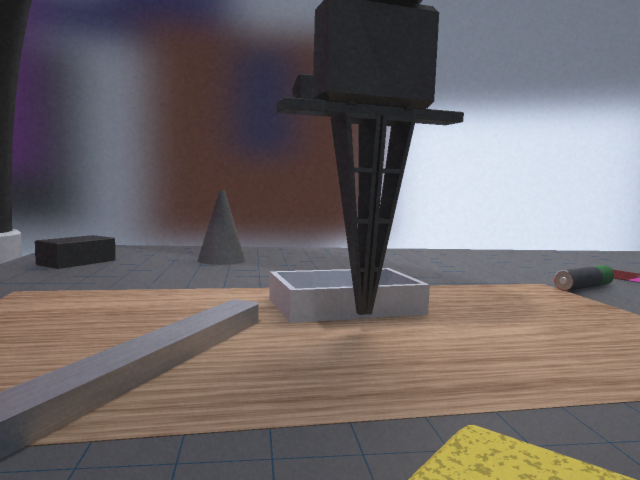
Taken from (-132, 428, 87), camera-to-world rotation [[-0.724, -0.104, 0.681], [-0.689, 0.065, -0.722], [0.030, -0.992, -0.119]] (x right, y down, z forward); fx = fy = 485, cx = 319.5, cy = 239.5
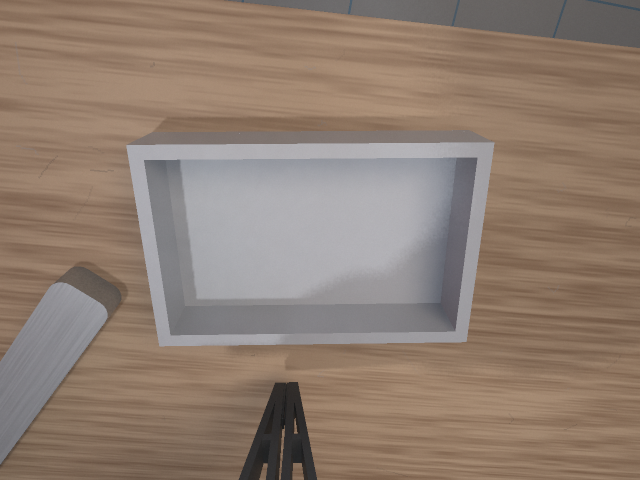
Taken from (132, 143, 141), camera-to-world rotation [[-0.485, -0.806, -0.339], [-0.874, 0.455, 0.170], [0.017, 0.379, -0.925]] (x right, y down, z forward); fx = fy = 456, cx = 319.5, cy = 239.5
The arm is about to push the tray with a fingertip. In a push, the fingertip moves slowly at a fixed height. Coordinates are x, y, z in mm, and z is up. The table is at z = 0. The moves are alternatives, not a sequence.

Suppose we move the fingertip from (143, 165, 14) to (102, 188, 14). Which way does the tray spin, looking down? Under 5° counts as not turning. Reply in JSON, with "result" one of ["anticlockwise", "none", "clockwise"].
{"result": "anticlockwise"}

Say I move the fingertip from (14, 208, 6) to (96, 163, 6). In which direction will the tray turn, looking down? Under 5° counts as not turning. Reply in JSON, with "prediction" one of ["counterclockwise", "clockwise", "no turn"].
{"prediction": "no turn"}

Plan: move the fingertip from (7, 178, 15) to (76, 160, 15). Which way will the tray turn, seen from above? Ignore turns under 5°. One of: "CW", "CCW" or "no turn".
CCW

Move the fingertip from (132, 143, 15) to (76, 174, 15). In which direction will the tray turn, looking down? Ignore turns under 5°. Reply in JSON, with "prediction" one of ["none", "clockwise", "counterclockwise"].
{"prediction": "none"}

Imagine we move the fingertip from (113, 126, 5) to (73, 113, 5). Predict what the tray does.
It slides, and turns clockwise by about 15° (seen from above).
